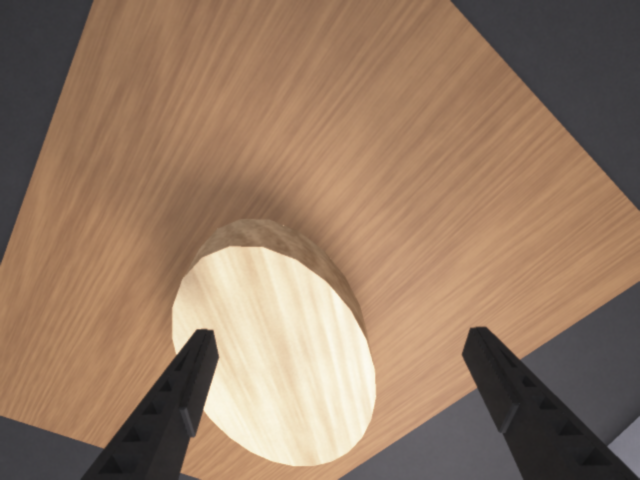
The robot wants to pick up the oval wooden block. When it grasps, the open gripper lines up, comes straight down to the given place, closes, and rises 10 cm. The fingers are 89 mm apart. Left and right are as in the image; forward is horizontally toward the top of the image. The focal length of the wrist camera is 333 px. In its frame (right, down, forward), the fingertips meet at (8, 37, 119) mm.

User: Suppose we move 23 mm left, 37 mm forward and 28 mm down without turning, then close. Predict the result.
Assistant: A finger catches its edge, and pushes it aside.

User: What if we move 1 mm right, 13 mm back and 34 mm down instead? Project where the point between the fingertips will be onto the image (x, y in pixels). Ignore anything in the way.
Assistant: (336, 305)

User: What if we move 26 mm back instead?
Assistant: (340, 387)
